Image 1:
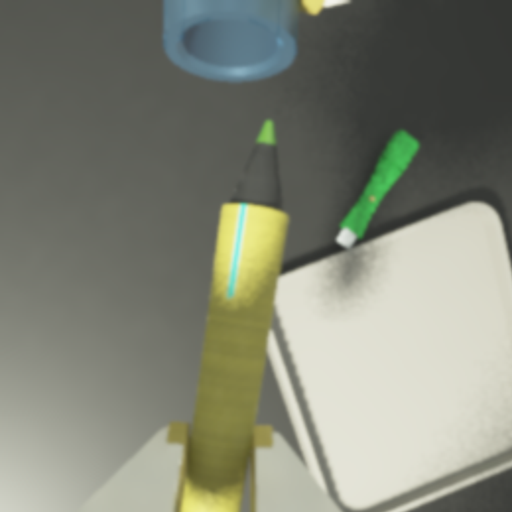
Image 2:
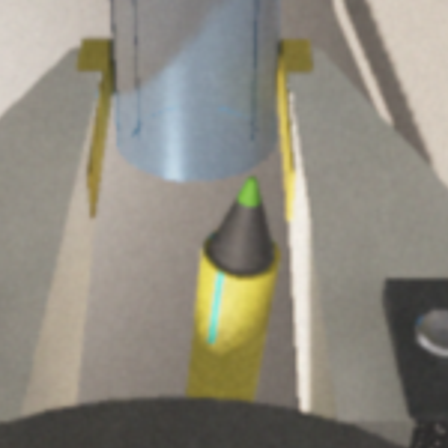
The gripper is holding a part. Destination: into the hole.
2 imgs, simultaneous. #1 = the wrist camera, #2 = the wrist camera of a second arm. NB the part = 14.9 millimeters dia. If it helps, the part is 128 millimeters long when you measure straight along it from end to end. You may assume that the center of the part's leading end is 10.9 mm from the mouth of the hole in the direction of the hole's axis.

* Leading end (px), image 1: (269, 121)
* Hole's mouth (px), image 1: (230, 49)
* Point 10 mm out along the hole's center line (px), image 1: (228, 102)
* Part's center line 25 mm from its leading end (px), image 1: (251, 243)
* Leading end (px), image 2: (252, 178)
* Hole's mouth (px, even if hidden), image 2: (196, 138)
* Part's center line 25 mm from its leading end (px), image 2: (237, 276)
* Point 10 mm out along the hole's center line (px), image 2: (196, 187)
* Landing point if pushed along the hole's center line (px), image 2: (254, 125)
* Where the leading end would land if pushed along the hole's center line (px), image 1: (272, 67)

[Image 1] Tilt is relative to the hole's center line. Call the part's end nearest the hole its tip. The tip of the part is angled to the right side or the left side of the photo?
It is angled to the right side.

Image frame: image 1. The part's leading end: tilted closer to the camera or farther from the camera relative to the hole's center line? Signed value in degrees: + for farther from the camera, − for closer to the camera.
-7

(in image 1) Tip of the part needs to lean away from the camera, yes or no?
Yes

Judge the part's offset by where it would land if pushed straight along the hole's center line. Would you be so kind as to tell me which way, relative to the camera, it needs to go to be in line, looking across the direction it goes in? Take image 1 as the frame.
Toward the camera

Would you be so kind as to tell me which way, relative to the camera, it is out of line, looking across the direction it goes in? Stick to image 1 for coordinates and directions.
Away from the camera
